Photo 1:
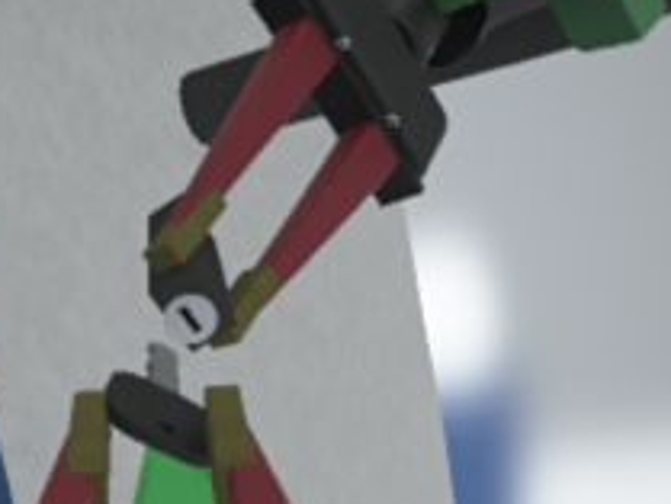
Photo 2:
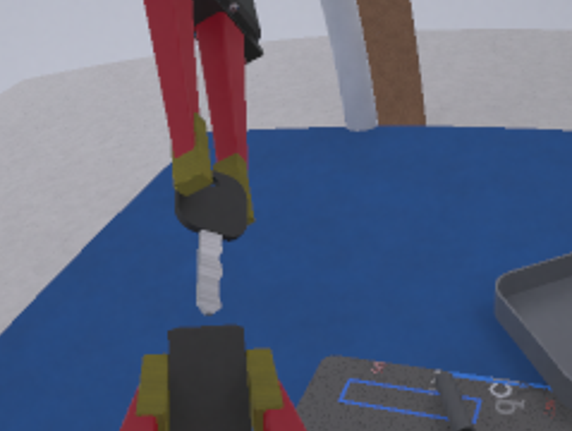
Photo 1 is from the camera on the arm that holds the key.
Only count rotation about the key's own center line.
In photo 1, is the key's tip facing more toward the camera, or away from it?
Away

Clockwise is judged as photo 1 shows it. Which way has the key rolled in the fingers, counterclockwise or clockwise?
Clockwise

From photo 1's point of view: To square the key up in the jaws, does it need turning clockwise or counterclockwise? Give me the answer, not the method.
Counterclockwise

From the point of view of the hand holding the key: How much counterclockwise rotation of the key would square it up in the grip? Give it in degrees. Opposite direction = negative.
+30
